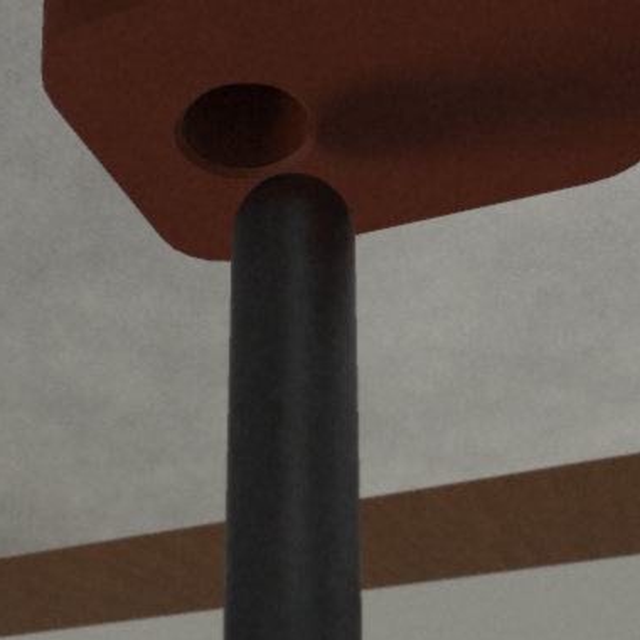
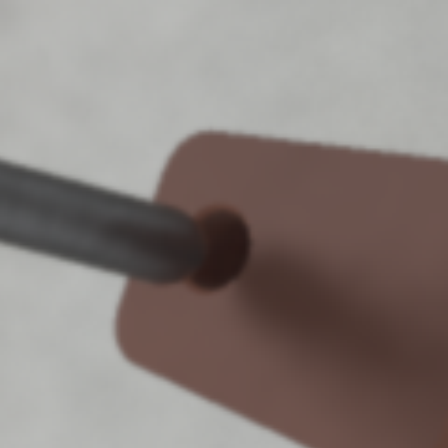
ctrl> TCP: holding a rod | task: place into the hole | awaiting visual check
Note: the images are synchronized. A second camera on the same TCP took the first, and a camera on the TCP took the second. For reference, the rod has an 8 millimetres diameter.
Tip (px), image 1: (293, 184)
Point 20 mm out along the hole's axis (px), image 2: (41, 199)

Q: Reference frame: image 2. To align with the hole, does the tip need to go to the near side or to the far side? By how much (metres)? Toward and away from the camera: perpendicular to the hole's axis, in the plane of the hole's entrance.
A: Far side, 0.0028 m

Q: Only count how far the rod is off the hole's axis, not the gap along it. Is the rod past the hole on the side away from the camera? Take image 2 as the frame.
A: No
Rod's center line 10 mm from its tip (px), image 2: (104, 229)
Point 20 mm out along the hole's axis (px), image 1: (257, 408)
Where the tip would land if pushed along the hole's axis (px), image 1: (290, 133)
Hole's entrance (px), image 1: (246, 134)

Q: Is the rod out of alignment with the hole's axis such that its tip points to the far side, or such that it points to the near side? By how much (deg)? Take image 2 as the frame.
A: Near side, 3.3°

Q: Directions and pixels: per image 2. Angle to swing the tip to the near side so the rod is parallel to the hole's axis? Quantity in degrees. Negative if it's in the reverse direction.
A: -3.3
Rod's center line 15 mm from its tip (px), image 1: (293, 395)
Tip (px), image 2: (195, 254)
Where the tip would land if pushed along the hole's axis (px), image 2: (229, 264)
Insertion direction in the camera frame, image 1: [-0.05, -0.95, 0.30]
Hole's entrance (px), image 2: (211, 248)

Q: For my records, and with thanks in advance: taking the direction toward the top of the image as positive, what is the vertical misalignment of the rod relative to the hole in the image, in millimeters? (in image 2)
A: -1.0 mm

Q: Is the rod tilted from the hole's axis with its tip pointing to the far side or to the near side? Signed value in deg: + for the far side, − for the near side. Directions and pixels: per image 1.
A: -1.7

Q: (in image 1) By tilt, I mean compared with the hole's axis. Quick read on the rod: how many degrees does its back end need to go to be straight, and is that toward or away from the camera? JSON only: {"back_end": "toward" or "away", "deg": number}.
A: {"back_end": "toward", "deg": 1.7}

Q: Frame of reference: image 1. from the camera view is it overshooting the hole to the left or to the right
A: to the right

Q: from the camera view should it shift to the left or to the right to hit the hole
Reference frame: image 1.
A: to the left
